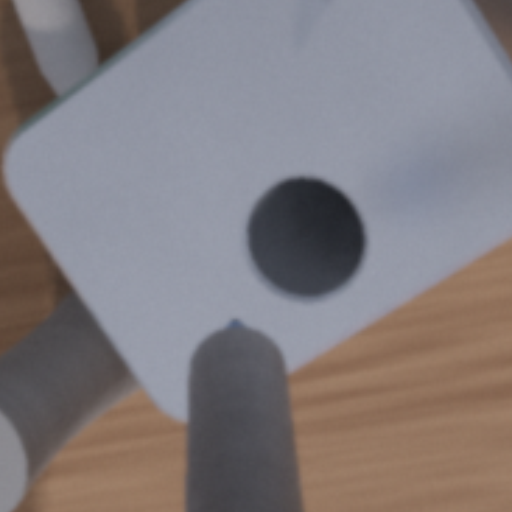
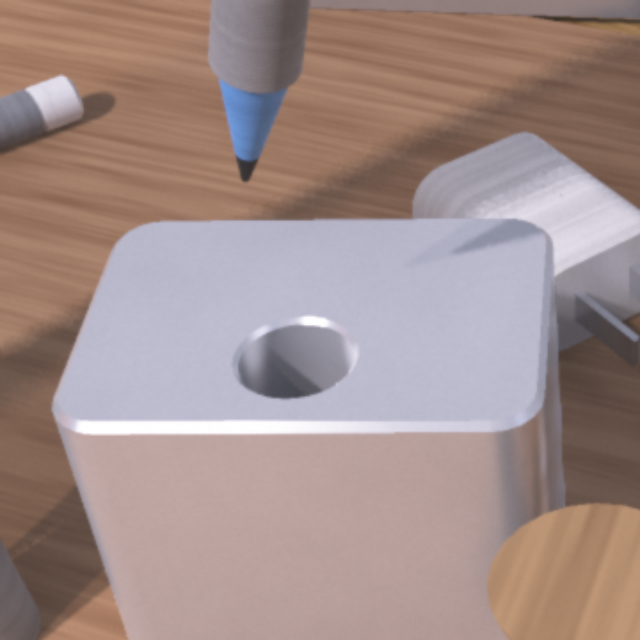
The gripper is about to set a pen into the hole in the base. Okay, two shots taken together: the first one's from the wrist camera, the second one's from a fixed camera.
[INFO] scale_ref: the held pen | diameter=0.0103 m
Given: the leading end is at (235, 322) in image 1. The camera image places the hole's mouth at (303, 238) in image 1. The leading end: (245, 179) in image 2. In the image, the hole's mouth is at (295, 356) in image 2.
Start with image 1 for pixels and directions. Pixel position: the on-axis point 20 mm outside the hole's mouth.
(258, 280)

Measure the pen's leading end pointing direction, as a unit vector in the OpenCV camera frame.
[0.01, -0.38, 0.92]

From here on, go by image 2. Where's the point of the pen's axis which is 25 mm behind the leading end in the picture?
(259, 14)

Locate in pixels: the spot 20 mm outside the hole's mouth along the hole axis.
(272, 233)

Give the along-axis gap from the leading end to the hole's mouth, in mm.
29.5 mm

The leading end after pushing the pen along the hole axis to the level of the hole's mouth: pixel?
(282, 366)

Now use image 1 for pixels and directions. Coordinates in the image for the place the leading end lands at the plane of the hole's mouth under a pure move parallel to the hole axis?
(303, 257)

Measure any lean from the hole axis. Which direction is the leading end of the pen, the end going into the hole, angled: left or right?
left

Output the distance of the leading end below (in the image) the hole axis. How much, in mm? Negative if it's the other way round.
2.5

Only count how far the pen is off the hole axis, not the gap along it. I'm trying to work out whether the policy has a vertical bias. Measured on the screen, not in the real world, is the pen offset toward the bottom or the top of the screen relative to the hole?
Bottom

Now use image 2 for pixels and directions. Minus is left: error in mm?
-1.9 mm

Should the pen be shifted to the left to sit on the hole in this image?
No

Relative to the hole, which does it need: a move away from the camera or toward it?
away

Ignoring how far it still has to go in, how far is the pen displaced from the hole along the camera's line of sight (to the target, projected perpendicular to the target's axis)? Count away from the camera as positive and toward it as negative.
-1.6 mm
